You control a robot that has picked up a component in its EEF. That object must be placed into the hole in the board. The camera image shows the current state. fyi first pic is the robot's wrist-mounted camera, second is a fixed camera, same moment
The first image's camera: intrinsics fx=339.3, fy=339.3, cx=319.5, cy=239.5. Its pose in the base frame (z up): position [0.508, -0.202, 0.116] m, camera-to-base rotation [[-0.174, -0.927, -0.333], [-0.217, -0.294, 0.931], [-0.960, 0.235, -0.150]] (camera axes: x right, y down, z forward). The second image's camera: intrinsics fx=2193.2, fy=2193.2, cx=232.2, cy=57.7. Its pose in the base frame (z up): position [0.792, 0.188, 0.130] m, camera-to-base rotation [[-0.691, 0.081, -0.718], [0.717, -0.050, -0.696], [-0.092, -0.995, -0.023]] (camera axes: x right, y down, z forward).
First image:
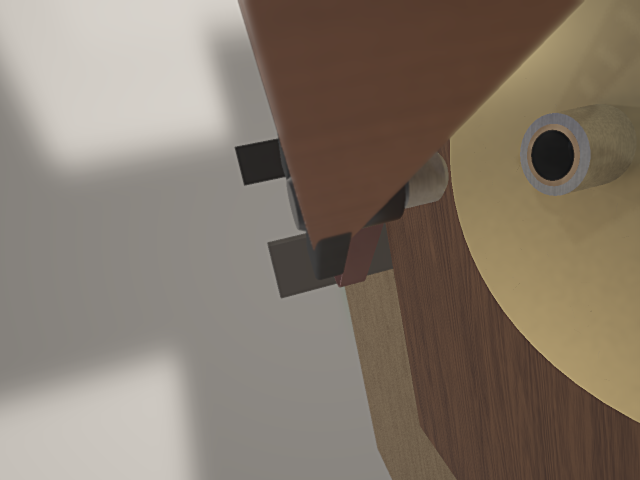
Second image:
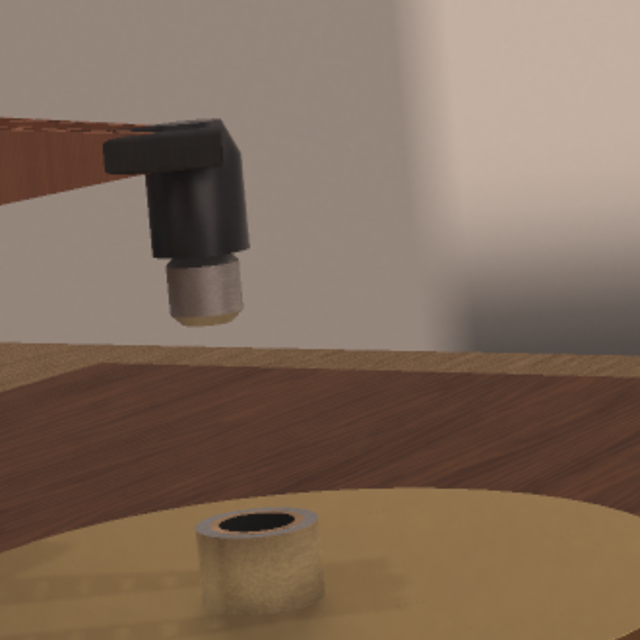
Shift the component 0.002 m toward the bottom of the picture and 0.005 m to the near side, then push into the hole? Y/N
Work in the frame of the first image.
No. That move goes the wrong way. Shift the component 0.002 m toward the bottom of the picture and 0.005 m to the far side. Then push it straight in.
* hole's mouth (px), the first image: (551, 155)
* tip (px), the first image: (437, 172)
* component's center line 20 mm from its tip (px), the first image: (367, 188)
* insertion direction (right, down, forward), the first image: [0.96, -0.23, 0.15]
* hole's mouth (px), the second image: (256, 522)
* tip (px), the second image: (207, 322)
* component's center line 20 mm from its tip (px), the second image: (198, 221)
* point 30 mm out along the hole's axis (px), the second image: (242, 371)
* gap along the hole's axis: 0.040 m
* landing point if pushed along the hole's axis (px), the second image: (226, 524)
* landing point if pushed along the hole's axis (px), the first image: (566, 143)
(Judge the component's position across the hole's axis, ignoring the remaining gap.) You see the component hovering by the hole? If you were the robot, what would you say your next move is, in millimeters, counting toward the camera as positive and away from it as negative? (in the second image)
+1 mm
